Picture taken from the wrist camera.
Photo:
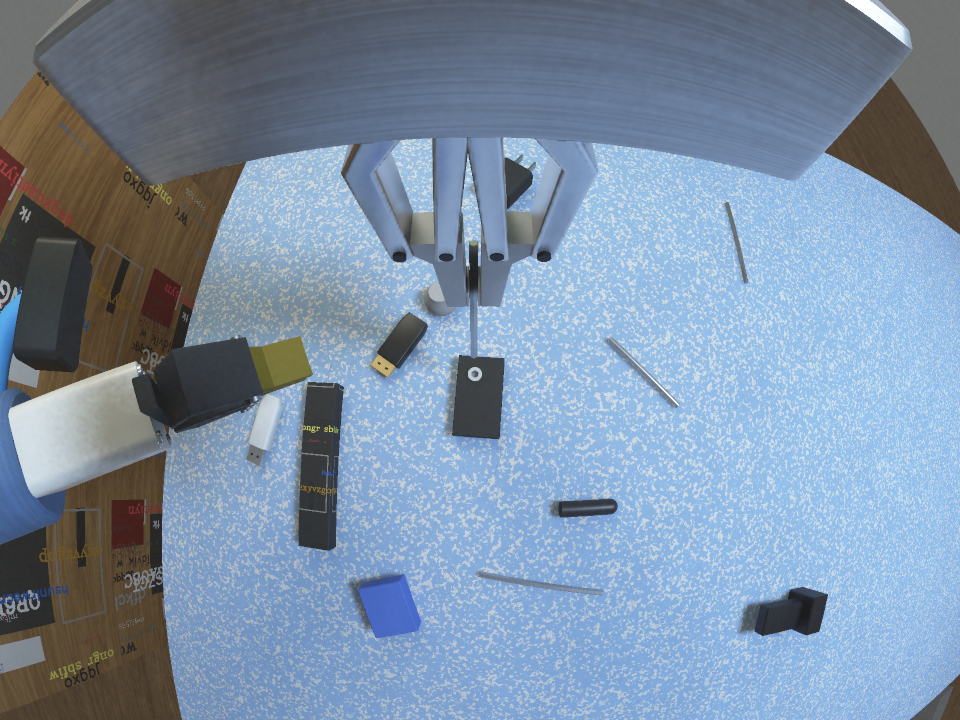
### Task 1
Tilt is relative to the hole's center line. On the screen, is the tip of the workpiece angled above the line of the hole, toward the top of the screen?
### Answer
No
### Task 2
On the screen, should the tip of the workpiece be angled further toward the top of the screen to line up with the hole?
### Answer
Yes
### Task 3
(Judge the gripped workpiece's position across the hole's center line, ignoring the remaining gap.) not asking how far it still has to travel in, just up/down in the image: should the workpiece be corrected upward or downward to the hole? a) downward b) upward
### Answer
a
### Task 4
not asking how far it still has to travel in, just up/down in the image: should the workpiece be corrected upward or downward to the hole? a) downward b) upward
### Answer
a
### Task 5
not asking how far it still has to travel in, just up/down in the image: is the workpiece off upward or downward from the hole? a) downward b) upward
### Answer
b
